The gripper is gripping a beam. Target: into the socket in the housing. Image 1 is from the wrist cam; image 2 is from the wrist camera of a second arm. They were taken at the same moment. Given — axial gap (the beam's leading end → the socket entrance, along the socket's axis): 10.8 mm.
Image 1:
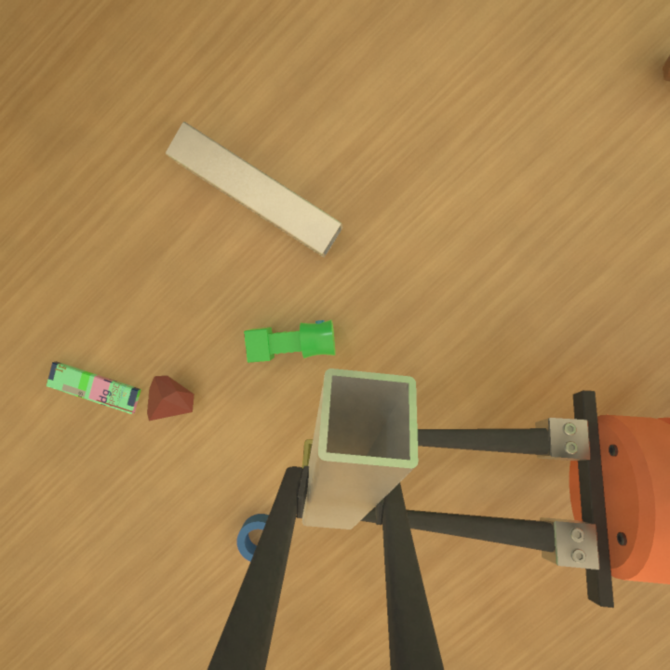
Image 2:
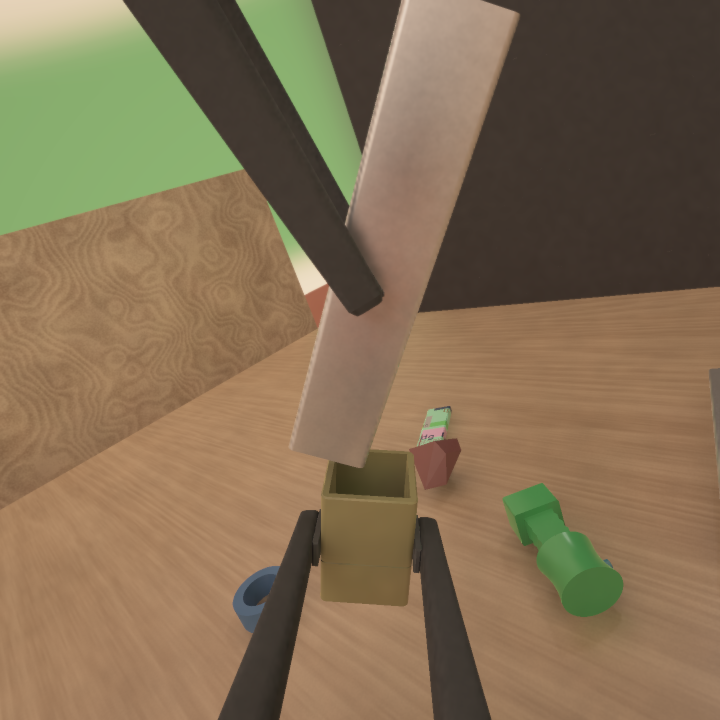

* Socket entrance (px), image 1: (331, 470)
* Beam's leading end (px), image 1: (329, 500)
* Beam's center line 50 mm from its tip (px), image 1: (343, 470)
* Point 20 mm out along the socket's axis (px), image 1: (330, 470)
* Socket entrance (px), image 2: (370, 472)
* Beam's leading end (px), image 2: (330, 436)
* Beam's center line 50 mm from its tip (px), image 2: (383, 260)
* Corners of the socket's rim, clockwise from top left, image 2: (336, 450), (407, 454), (410, 498), (328, 493)
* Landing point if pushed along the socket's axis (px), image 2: (330, 470)
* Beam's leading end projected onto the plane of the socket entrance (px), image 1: (329, 498)
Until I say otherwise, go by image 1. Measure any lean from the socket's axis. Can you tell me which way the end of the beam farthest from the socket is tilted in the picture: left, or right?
Right
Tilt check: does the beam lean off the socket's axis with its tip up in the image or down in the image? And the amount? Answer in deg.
Down, 13°
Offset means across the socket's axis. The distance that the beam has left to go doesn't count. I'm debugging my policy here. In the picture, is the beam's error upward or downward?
Downward
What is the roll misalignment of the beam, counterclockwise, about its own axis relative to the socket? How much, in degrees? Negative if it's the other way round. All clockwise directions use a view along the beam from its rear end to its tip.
0
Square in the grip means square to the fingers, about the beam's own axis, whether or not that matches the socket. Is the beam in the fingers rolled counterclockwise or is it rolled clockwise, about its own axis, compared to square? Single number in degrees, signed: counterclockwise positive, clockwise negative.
+1
